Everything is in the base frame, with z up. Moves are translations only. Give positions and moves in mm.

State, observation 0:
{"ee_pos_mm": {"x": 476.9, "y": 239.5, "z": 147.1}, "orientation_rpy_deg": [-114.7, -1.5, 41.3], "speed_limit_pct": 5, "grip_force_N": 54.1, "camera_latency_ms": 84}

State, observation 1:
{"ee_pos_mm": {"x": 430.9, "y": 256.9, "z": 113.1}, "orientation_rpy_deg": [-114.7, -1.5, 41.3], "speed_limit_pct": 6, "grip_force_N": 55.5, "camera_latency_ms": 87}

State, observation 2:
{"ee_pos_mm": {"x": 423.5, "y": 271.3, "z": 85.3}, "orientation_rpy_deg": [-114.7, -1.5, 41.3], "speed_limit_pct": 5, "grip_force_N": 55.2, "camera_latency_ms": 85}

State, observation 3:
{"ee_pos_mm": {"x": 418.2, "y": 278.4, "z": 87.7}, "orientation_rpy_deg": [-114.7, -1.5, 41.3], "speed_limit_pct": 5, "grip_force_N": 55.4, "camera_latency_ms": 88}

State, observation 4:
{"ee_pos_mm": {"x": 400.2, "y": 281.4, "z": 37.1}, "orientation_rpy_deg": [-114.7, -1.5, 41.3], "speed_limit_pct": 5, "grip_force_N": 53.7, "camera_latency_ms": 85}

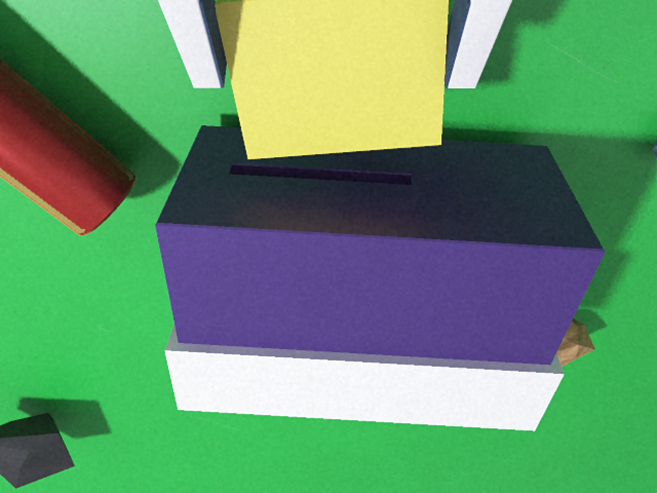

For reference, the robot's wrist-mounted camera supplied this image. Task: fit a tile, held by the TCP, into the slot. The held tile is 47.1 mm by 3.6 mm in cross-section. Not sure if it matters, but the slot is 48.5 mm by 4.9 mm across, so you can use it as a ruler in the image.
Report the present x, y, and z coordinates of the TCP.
{"x": 400.2, "y": 281.4, "z": 37.1}
